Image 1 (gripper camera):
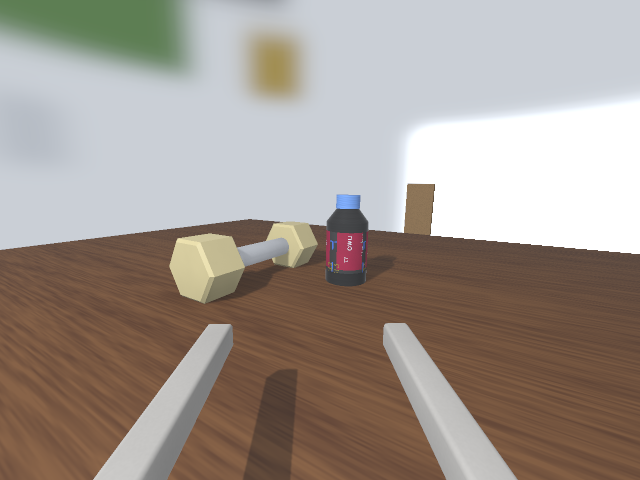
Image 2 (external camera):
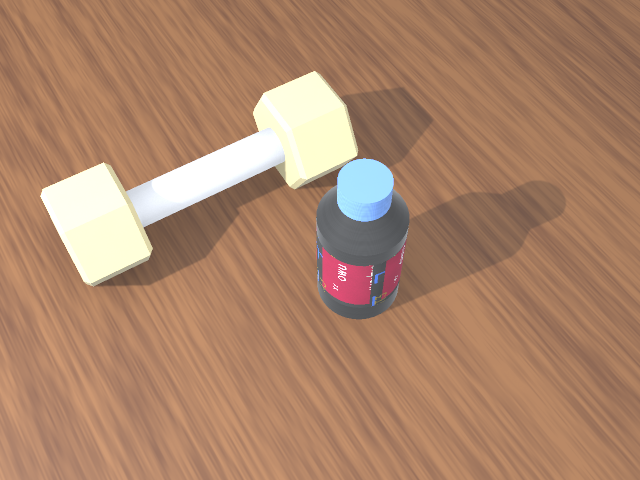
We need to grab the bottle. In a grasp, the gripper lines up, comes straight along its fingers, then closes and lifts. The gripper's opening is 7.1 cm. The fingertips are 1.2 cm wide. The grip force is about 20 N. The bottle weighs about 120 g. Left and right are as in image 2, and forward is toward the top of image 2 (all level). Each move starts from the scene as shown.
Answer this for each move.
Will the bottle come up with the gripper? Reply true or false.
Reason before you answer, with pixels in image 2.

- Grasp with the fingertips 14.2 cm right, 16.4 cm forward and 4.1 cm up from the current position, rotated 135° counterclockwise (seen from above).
Open fingertips: [364, 151] and [414, 256]
Their height above the table: 8.3 cm
Way in: clear.
The fingers overlap it by 0.8 cm from their tips.
They meet a corner or a slope.
That's too steep for friction to hold.
Answer: false

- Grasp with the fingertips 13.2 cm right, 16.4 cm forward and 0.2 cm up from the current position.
Open fingertips: [308, 219] and [423, 265]
Their height above the table: 4.4 cm
Way in: clear.
The fingers overlap it by 2.8 cm from their tips.
Width at the pads: 4.9 cm
Once gripped, the pads press on it head-on.
Weight: about 120 g
Center of mass: [360, 244]
The pads can hold that.
Answer: true

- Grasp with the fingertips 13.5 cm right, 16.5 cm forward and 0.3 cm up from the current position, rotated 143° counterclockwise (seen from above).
Open fingertips: [341, 195] and [402, 289]
Their height above the table: 4.4 cm
Way in: clear.
The fingers overlap it by 1.9 cm from their tips.
Width at the pads: 4.7 cm
Once gripped, the pads press on it about 20° from head-on.
Weight: about 120 g
Center of mass: [360, 244]
The pads can hold that.
Answer: true

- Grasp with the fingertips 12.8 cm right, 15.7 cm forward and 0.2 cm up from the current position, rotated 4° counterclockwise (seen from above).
Open fingertips: [299, 232] and [418, 272]
Their height above the table: 4.4 cm
Way in: clear.
The fingers overlap it by 2.0 cm from their tips.
Width at the pads: 4.7 cm
Once gripped, the pads press on it about 10° from head-on.
Weight: about 120 g
Center of mass: [360, 244]
The pads can hold that.
Answer: true

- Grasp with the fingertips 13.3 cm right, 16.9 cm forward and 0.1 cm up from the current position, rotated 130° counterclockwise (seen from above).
Open fingertips: [351, 187] and [385, 289]
Their height above the table: 4.3 cm
Way in: clear.
The fingers overlap it by 1.9 cm from their tips.
Width at the pads: 4.7 cm
Once gripped, the pads press on it about 15° from head-on.
Weight: about 120 g
Center of mass: [360, 244]
The pads can hold that.
Answer: true

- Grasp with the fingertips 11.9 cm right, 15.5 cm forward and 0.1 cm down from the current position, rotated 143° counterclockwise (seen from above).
Open fingertips: [313, 212] and [372, 308]
Their height above the table: 4.1 cm
Way in: clear.
The fingers overlap it by 3.7 cm from their tips.
Width at the pads: 4.9 cm
Once gripped, the pads press on it head-on.
Weight: about 120 g
Center of mass: [360, 244]
The pads can hold that.
Answer: true
